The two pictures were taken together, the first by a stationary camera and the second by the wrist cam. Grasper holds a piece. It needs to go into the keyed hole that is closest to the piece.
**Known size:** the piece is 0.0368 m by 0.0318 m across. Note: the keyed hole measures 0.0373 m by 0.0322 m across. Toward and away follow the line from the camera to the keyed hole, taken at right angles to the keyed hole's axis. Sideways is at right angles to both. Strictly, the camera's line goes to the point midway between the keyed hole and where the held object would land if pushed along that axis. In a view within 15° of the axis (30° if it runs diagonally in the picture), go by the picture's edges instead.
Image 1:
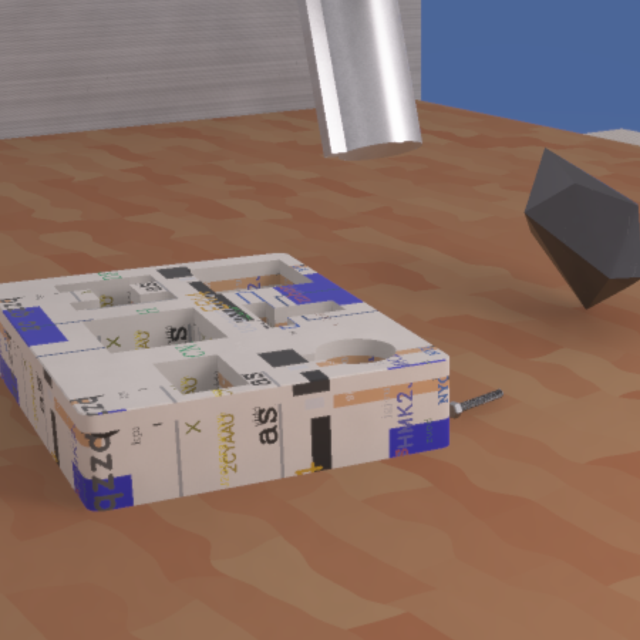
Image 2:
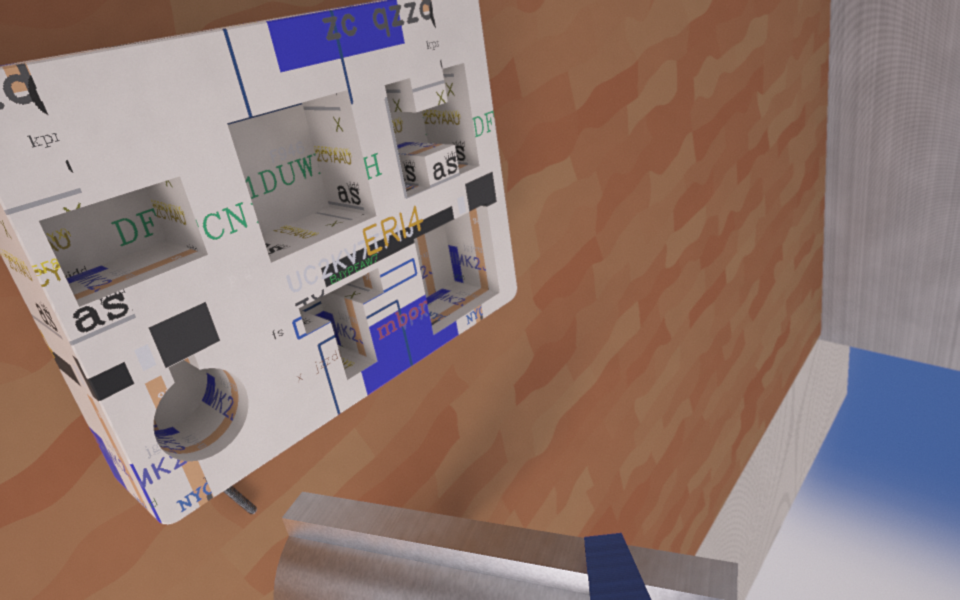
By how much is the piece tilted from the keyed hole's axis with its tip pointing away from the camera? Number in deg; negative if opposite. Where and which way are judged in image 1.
-20.0

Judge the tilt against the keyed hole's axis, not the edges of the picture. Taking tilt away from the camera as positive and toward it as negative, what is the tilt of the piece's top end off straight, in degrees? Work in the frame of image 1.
+20.0°

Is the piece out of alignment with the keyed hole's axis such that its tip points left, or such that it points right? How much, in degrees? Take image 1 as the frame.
8.7° right

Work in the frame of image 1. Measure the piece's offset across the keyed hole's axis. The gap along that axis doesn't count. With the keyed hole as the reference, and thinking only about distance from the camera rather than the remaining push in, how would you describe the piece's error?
Closer to the camera than the target
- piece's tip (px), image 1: [380, 151]
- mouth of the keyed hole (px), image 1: [355, 351]
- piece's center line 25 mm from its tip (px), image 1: [369, 84]
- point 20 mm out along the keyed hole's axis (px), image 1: [354, 302]
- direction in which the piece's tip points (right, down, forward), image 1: [0.17, 0.99, 0.01]
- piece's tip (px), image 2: [316, 567]
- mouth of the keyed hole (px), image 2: [203, 414]
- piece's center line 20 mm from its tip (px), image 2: [388, 582]
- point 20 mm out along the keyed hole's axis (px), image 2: [232, 434]
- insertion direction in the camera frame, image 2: [-0.74, -0.20, 0.65]
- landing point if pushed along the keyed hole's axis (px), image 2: [173, 451]
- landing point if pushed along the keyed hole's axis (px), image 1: [383, 357]
